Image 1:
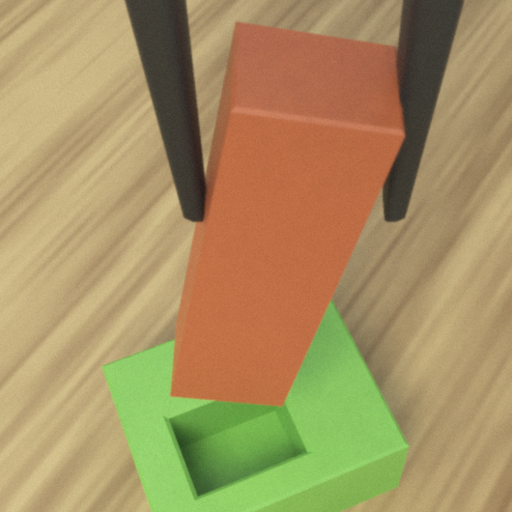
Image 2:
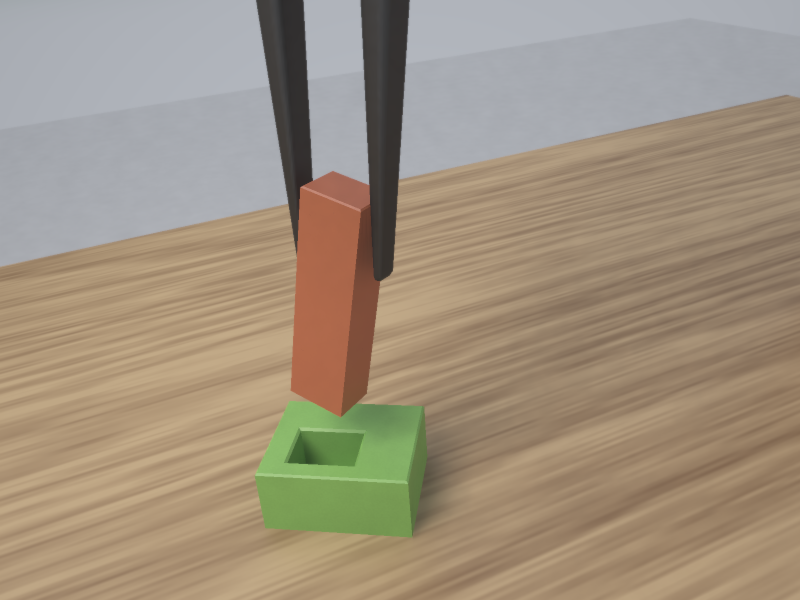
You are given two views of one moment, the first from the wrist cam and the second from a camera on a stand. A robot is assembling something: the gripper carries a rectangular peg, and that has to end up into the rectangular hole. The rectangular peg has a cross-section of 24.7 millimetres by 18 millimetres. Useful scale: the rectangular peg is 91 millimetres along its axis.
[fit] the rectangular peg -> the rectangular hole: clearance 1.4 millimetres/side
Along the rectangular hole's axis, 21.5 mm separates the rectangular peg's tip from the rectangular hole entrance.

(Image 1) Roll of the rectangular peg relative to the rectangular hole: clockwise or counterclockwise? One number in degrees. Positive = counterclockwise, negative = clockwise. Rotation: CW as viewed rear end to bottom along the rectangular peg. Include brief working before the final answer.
Across its bottom, its midline runs from [175, 360] to [279, 370]
Matched to the rectangular hole, that would run from [178, 380] to [276, 351]
So it's rolled about 23° clockwise
=> -23

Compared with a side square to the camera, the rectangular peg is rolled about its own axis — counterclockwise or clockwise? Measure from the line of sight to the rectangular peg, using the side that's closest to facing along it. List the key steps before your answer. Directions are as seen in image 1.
Across its bottom, its midline runs from [175, 360] to [279, 370]
Square to the camera, that would run from [177, 350] to [278, 381]
So it's rolled about 13° counterclockwise
=> Counterclockwise

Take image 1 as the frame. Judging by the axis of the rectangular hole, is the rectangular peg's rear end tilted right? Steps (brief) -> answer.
Bottom at [228, 365]
50 mm back along its center line: [268, 238]
If it were straight, that would be at [211, 238]
The difference has a component of 56.4 px right
At about 5.61 px/mm, that's 56.4 / 5.61 = 10.1 mm
Its rear end leans asin(10.1 / 50) = 12° that way, so its bottom points left
=> Yes

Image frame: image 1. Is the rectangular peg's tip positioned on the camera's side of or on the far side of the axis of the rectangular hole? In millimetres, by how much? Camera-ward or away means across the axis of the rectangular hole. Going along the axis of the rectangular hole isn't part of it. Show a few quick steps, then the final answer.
Image 1: bottom at [228, 365], rectangular hole at [236, 433]
Image 2: bottom at [328, 393], rectangular hole at [326, 446]
Let g be the gap along the axis, d the offset away from image 1's camera, and s the offset to the right in image 1
s ≈ 0.1 mm
In image 1 it looks 15.0 mm out along the axis: 0.39 g + 0.92 d = 15.0
In image 2 it looks 20.6 mm out along the axis: 0.78 g + 0.52 d - 0.34 s = 20.6
Solving: g = 21.7 mm, d = 7.1 mm
=> 7.1 mm to the far side
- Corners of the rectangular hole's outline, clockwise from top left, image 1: [168, 417], [273, 376], [307, 450], [197, 495]
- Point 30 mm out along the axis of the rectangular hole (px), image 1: [229, 377]
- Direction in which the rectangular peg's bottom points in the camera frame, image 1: [-0.20, 0.56, 0.80]
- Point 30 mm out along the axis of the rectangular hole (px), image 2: [317, 385]
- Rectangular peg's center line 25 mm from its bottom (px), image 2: [333, 344]
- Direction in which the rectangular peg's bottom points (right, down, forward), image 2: [-0.12, 0.82, 0.56]
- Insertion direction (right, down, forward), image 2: [0.06, 0.87, 0.48]
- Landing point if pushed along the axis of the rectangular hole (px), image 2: [334, 435]
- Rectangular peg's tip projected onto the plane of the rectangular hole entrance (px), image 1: [233, 405]
